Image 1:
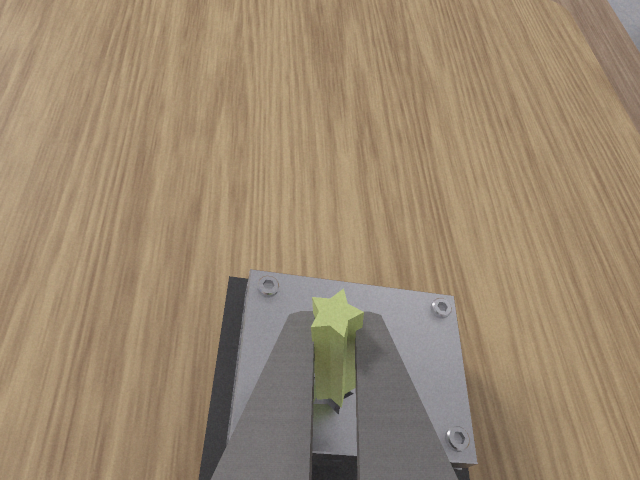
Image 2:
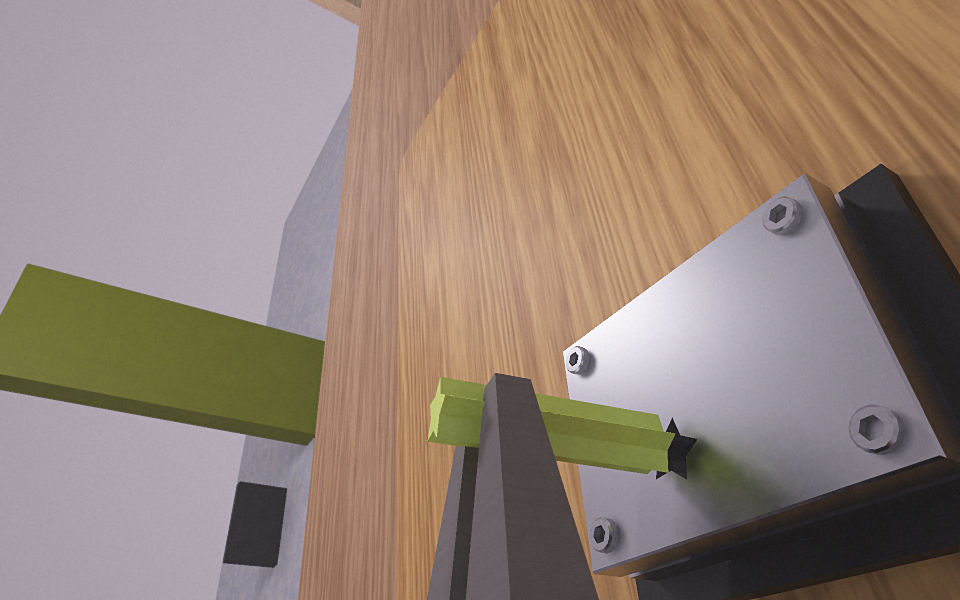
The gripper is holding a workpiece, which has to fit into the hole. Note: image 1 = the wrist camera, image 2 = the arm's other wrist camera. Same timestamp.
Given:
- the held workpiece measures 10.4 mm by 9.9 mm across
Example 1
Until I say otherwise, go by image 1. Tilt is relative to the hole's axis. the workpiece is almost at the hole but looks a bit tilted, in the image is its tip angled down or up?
its tip is angled down.
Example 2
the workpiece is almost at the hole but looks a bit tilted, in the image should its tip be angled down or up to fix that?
its tip should be angled up.
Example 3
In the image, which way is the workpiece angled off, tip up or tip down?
Tip down
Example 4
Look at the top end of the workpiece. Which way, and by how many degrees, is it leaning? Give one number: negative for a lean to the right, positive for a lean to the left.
+13.7°
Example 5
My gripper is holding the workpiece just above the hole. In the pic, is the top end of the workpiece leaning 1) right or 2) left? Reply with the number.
2
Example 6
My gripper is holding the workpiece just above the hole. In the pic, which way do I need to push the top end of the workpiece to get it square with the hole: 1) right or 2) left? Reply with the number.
1
